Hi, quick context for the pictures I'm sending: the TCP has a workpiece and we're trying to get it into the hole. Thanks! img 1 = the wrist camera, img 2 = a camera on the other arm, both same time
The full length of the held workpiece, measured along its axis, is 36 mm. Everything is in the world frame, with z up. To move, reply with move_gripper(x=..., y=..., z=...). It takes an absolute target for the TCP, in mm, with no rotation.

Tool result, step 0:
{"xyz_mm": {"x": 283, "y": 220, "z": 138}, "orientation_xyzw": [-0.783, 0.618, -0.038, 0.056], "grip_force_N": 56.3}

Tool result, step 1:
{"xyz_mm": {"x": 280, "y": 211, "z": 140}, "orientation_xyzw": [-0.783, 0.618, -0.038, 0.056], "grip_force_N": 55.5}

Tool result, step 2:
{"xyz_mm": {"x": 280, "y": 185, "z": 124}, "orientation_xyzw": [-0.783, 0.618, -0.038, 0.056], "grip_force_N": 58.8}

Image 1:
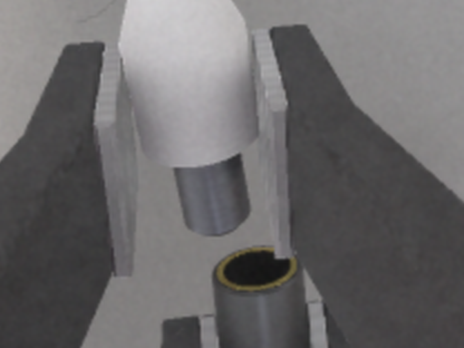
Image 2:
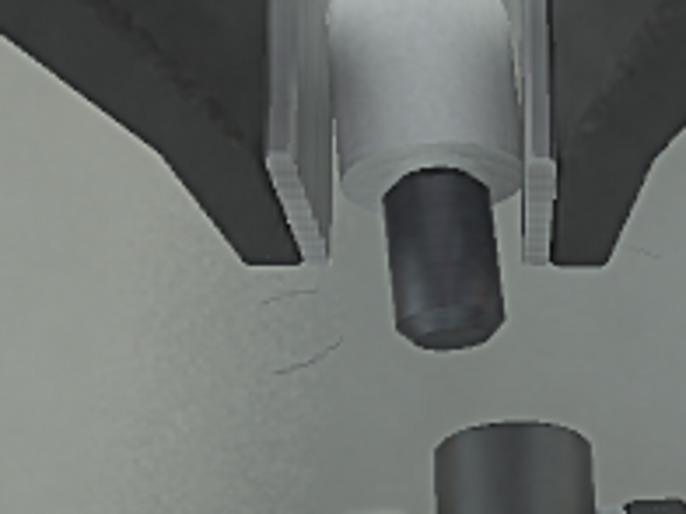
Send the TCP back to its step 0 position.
move_gripper(x=283, y=220, z=138)

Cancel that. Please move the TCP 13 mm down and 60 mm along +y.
move_gripper(x=280, y=245, z=111)
